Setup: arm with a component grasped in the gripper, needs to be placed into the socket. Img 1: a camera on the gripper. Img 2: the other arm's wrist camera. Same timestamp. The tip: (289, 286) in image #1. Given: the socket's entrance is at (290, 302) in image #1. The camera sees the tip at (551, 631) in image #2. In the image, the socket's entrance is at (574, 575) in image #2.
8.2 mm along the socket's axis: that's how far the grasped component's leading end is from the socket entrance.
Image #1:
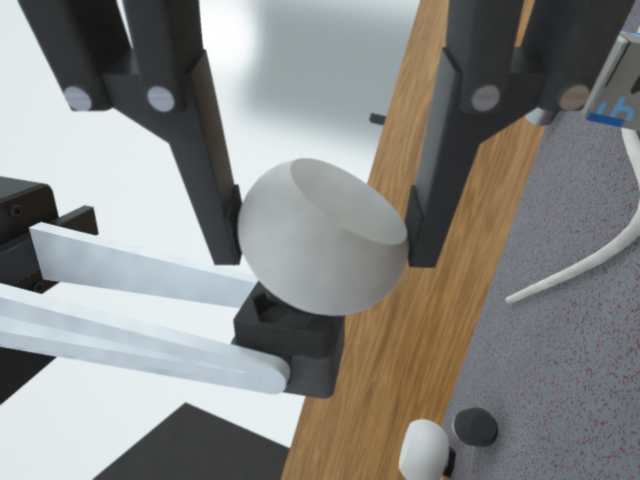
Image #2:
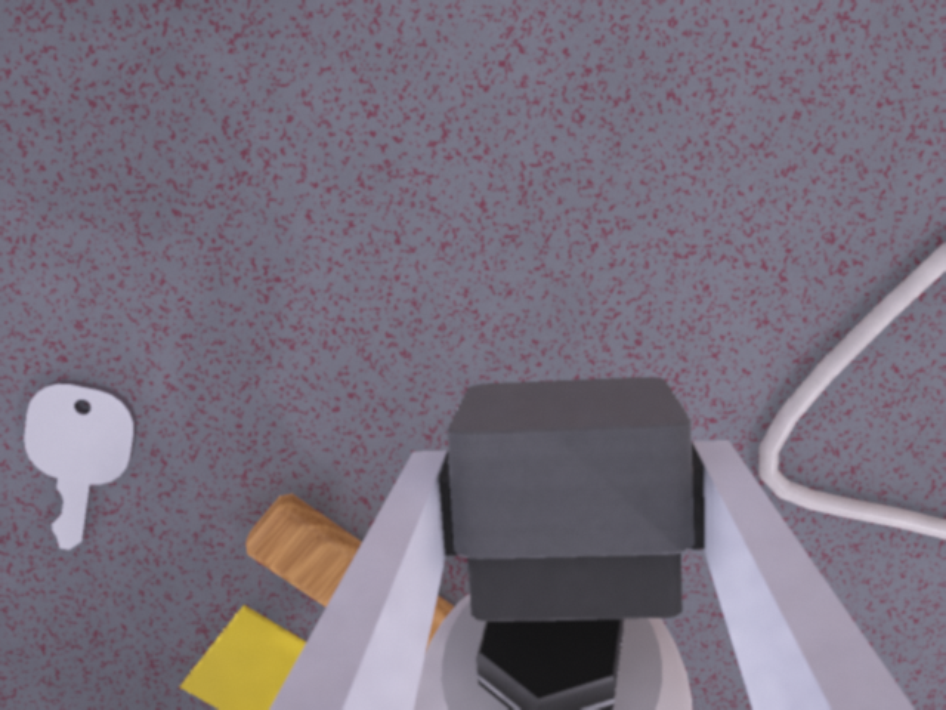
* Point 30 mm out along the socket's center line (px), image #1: (286, 213)
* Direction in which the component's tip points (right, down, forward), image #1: [-0.50, 0.70, 0.51]
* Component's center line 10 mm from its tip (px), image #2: (551, 671)
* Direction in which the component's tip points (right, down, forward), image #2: [-0.05, -0.76, -0.65]
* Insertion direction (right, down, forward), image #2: [-0.06, -0.99, -0.15]
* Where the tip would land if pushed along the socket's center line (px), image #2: (548, 574)
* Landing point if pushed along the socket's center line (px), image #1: (290, 308)
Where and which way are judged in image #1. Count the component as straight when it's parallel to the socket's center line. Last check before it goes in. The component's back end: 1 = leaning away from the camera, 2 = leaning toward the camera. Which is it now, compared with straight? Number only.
2
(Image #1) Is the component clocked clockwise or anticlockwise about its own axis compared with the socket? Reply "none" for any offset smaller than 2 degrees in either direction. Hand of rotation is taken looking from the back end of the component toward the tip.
Anticlockwise
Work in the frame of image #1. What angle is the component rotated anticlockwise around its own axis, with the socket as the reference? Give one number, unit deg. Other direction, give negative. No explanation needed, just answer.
9.8
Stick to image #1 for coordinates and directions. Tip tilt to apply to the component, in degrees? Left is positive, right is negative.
-29.0°
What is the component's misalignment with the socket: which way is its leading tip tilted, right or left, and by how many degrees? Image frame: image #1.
Left, 29.0 degrees
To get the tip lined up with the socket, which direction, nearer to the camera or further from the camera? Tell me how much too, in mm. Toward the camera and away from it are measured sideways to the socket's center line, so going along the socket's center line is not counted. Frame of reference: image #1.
3.5 mm further
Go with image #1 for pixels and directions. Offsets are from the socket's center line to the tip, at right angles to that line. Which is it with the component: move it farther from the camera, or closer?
Move it farther from the camera, 3.5 mm.
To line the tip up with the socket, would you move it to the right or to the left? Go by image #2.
Right
